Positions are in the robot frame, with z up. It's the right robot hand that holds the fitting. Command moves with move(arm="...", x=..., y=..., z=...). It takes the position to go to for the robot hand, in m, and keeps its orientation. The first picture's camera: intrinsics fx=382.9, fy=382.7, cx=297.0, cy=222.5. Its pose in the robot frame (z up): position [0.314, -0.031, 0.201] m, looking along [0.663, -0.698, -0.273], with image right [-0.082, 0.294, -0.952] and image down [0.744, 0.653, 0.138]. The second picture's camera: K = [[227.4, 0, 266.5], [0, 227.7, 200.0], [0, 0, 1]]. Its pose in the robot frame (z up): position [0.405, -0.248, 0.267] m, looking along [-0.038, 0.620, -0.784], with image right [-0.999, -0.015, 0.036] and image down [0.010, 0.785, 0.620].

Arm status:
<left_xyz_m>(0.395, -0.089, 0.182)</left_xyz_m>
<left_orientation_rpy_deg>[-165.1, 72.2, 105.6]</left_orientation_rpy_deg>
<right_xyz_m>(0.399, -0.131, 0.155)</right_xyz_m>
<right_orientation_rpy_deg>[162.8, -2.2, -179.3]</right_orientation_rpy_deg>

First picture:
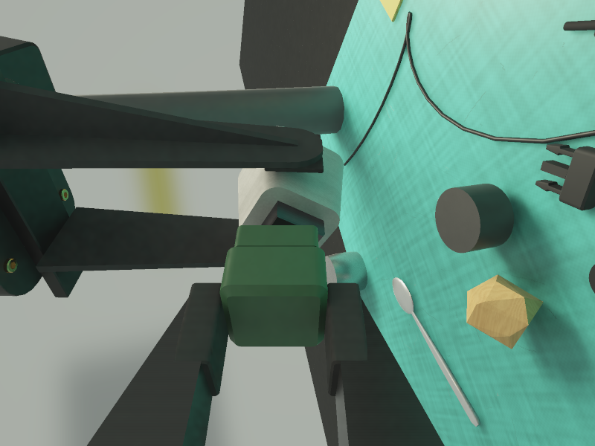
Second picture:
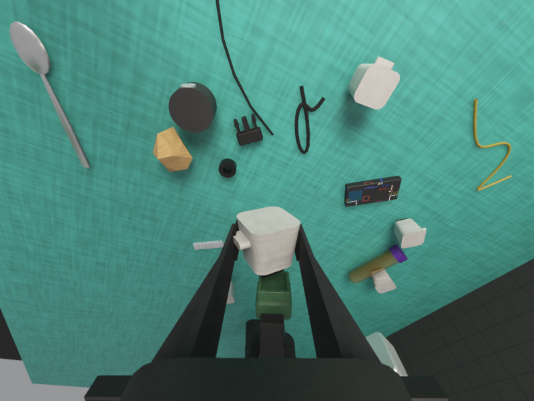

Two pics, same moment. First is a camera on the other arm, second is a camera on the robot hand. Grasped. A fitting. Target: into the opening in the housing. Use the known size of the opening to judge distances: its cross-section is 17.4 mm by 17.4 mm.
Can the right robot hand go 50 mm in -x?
move(arm="right", x=0.349, y=-0.131, z=0.155)

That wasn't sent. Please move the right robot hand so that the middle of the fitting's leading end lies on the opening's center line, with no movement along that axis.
move(arm="right", x=0.394, y=-0.132, z=0.158)
